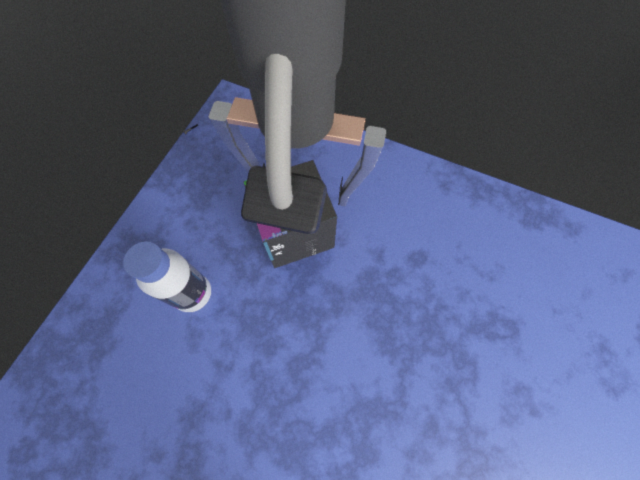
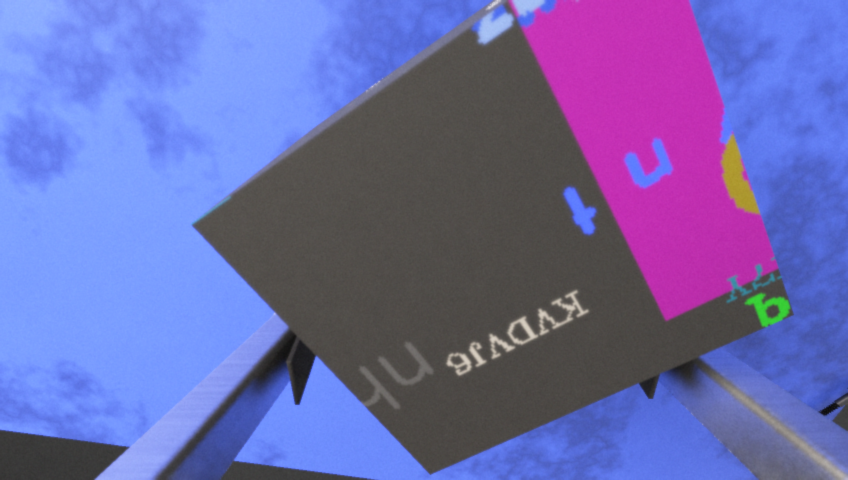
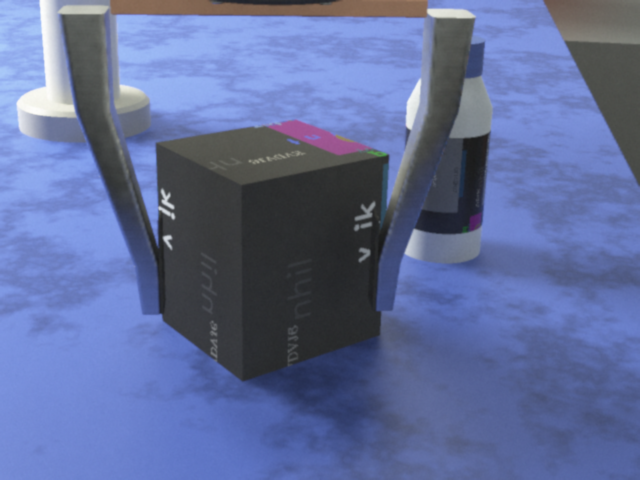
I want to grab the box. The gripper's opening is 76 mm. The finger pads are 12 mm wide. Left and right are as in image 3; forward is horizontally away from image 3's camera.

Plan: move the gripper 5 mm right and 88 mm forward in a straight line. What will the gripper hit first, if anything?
The box
